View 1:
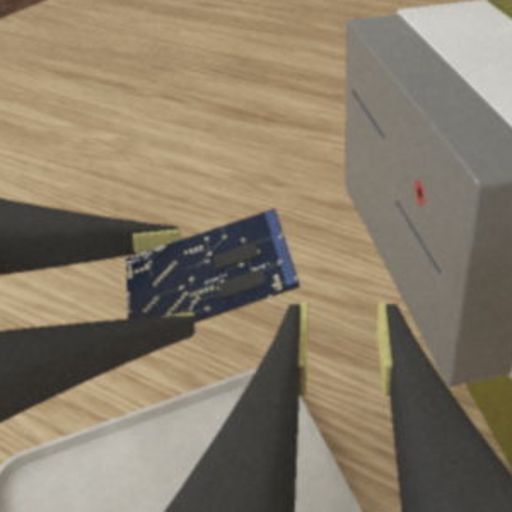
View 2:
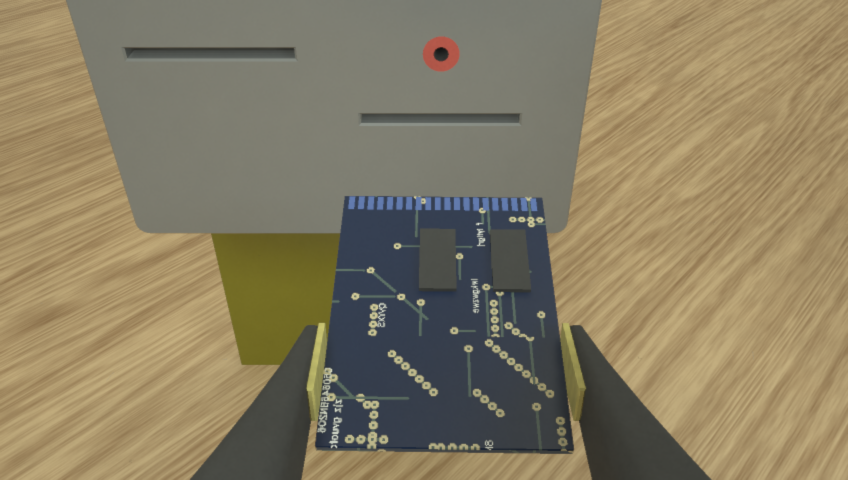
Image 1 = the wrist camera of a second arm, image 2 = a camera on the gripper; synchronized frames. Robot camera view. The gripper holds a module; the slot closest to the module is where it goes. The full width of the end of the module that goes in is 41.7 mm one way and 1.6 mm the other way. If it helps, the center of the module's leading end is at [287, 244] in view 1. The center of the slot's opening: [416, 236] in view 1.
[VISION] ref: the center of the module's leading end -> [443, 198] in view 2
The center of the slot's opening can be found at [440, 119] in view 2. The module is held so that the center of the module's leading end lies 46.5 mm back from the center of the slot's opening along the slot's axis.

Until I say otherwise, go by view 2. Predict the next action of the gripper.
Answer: Swing the module's tail end 12 degrees towards the camera, pivoting on its leading end. Move the module 6.2 mm away from the camera. Then guide it straight in.
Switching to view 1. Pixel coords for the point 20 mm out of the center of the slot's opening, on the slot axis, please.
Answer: [362, 245]
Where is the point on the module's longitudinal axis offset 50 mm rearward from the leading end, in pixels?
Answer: [144, 293]
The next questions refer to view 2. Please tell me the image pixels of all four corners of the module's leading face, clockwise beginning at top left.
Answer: [345, 195], [541, 197], [540, 202], [346, 200]
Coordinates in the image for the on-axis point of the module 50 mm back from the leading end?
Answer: [444, 417]
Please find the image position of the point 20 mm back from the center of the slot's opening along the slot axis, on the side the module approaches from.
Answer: [441, 158]
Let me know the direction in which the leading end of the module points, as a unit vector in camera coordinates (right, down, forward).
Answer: [0.02, -0.77, 0.64]
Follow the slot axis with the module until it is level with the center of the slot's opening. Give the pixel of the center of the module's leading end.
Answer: [439, 98]
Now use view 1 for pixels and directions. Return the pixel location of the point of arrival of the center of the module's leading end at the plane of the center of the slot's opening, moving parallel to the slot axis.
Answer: [417, 221]
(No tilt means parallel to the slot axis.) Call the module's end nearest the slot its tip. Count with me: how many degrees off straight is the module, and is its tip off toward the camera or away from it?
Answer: 8 degrees, toward the camera.
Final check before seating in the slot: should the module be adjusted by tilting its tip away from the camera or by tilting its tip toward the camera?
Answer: It should be adjusted by tilting its tip 8° away from the camera.
